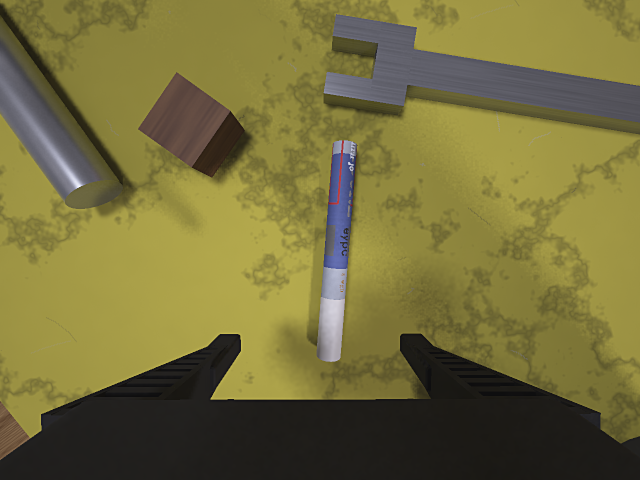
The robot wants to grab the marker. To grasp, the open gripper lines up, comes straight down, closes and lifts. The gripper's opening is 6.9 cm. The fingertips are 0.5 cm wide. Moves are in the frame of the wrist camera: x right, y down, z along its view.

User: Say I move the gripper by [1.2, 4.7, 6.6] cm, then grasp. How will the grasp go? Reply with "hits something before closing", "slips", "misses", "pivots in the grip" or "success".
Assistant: misses

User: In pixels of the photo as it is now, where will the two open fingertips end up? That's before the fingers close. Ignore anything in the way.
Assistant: [287, 373] and [387, 373]

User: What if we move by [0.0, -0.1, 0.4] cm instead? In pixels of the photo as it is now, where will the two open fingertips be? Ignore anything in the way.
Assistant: [243, 338] and [397, 337]

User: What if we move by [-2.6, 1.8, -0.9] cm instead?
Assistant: [168, 398] and [341, 397]

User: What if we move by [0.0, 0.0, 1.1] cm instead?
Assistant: [247, 334] and [392, 333]
